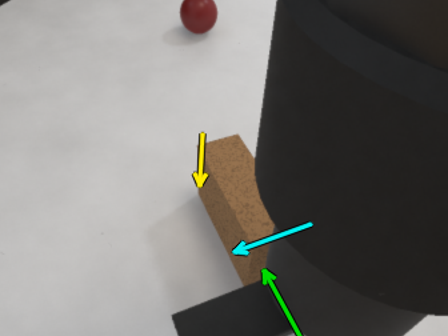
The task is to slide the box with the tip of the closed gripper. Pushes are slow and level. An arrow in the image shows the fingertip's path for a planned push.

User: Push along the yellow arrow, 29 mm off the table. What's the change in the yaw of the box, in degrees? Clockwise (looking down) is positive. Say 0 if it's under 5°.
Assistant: -10

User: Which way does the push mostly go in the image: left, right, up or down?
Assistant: down

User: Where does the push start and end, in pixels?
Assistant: From [202, 134] to [199, 185]
